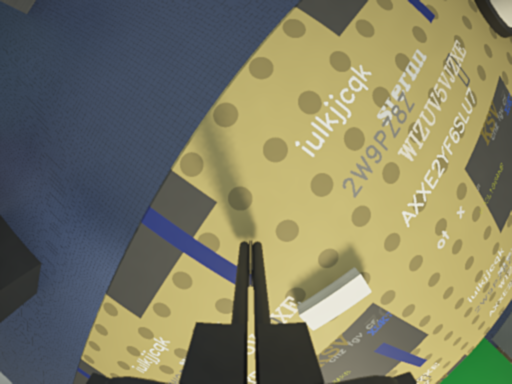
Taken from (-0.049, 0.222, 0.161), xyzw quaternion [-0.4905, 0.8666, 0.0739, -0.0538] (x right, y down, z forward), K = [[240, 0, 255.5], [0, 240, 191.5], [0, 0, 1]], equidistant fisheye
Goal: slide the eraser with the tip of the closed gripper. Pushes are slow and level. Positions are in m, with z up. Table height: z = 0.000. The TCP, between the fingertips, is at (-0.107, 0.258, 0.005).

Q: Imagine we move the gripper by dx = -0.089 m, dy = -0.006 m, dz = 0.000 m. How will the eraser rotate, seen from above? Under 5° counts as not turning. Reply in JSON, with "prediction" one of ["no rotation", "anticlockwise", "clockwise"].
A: {"prediction": "anticlockwise"}

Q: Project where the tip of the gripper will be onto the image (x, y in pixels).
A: (311, 323)

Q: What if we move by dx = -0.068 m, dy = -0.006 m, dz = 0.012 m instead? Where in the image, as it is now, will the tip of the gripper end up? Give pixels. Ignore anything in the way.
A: (303, 316)

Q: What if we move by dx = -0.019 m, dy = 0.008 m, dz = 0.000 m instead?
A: (255, 272)

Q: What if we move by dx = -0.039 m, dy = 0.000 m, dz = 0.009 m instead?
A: (279, 294)
